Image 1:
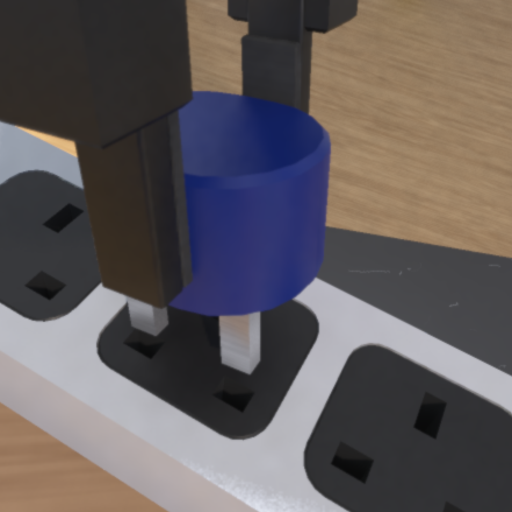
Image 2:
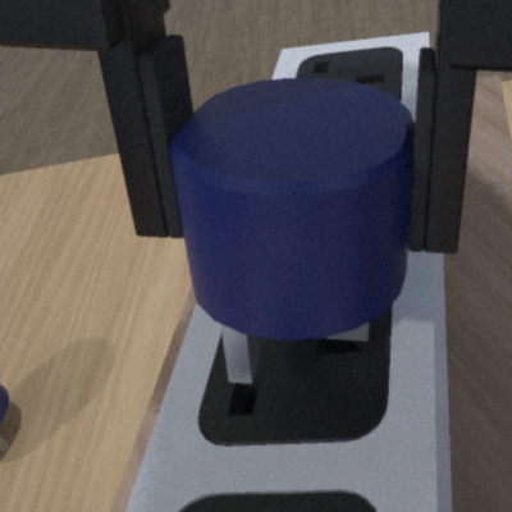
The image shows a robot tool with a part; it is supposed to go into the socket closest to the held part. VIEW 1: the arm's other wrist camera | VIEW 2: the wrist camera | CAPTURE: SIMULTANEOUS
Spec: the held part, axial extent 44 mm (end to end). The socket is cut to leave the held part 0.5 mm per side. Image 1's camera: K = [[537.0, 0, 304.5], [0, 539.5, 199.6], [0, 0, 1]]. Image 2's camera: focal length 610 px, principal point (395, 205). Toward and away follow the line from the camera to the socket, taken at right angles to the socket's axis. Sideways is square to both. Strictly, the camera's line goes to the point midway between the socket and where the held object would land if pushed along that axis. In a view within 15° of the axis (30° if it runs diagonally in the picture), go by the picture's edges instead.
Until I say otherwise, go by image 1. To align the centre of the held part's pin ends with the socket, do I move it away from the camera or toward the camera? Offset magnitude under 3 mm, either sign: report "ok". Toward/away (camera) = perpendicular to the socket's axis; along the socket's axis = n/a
ok
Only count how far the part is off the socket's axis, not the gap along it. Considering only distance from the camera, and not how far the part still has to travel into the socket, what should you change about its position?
Move it closer to the camera
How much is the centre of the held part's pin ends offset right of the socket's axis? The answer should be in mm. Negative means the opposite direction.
1.0
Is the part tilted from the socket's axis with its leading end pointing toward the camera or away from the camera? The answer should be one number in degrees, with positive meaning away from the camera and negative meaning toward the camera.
-15
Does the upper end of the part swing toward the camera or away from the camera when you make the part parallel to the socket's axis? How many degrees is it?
15° toward
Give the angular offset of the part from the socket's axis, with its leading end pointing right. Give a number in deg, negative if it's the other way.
6
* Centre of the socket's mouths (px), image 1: (213, 332)
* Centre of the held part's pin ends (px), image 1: (219, 315)
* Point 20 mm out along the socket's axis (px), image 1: (218, 277)
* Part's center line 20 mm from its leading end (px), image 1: (215, 239)
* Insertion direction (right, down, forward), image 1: [-0.16, 0.70, 0.70]
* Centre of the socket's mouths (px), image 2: (302, 344)
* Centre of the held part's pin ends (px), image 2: (308, 332)
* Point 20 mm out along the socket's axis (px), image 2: (274, 278)
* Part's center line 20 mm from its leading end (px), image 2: (305, 246)
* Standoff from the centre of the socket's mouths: 3.8 mm
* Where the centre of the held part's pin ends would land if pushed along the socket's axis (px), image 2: (313, 343)
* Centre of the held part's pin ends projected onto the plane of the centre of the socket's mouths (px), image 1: (218, 324)
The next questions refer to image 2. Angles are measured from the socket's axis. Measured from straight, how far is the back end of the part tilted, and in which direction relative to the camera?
7°, away from the camera
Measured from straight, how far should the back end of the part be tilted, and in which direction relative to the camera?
7°, toward the camera
